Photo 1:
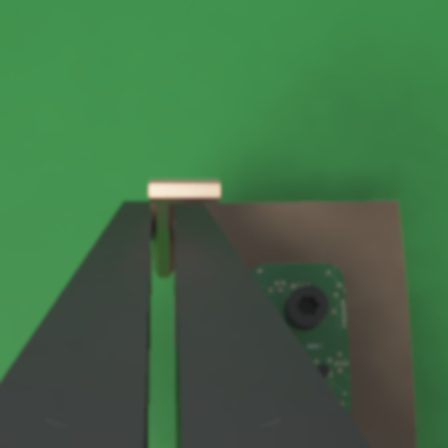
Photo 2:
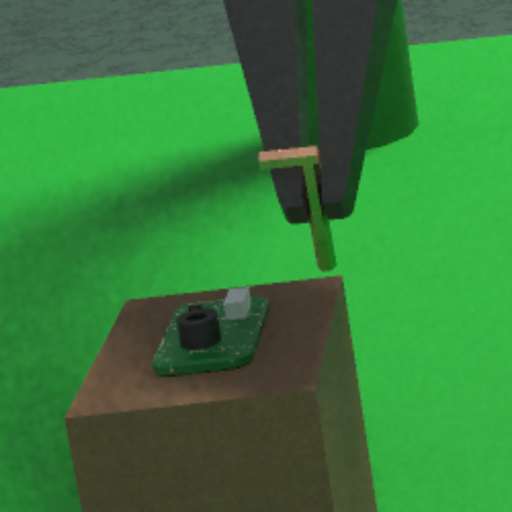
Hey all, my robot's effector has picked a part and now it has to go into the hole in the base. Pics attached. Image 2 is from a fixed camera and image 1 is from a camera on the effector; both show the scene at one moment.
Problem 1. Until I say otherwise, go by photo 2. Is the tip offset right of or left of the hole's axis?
Right
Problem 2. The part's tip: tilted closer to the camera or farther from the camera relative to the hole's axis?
Farther
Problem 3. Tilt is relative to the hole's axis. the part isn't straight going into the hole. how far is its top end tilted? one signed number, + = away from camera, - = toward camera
-15°
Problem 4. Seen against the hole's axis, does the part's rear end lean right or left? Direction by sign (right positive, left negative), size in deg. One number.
-2
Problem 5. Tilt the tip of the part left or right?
Left
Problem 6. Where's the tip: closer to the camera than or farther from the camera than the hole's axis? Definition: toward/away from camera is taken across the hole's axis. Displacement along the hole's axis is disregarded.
Closer
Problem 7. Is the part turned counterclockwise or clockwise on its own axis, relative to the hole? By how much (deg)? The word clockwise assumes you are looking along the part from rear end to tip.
0°
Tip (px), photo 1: [164, 270]
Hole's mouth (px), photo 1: [308, 305]
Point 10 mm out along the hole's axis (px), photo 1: [315, 296]
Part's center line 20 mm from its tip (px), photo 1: [162, 222]
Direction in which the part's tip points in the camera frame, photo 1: [0.01, 0.63, 0.77]
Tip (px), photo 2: [327, 267]
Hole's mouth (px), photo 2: [196, 316]
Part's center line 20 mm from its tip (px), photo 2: [314, 196]
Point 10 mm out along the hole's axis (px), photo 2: [190, 277]
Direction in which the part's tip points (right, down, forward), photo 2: [0.10, 0.88, 0.47]
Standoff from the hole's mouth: 11 mm
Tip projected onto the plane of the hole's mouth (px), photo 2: [333, 310]
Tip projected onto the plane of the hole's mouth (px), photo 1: [164, 281]
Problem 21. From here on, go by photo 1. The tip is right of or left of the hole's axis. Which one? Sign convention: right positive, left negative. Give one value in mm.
-34
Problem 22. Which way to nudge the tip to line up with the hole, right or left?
Right
